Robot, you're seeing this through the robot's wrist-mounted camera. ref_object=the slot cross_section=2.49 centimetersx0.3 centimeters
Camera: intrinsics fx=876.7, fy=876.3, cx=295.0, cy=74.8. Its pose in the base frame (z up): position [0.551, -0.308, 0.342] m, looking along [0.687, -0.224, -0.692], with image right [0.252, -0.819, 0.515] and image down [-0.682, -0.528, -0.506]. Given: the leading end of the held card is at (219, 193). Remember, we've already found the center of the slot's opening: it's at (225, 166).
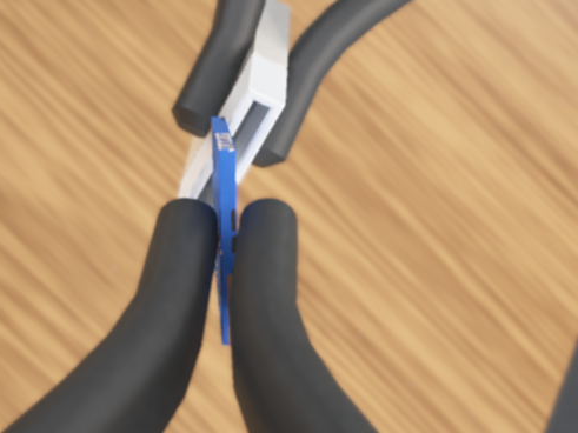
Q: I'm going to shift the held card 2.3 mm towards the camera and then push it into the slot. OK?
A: Not yet. Tilt the held card's rear end 4.0 deg left and 20.8 deg away from the camera, pivoting on its leading end. Twist it 27.9 deg clockwise, as seen from its rear end. Then make that move, and push it straight in.

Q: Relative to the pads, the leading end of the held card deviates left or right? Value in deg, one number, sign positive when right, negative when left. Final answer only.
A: -7.8

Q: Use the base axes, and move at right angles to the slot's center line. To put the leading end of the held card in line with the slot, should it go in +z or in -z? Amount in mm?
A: +z, 2.0 mm

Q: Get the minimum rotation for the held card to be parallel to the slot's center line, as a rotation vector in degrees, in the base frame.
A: [2, -21, 4]

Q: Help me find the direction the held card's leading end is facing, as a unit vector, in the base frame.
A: [0.70, -0.08, -0.71]

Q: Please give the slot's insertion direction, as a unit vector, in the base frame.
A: [0.91, 0.00, -0.42]

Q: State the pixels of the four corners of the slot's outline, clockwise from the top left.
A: (253, 101), (270, 109), (200, 228), (184, 221)

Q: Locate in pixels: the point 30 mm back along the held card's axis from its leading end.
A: (228, 243)

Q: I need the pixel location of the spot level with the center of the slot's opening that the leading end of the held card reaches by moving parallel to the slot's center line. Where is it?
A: (222, 179)

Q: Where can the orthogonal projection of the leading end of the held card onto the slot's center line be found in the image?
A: (223, 180)
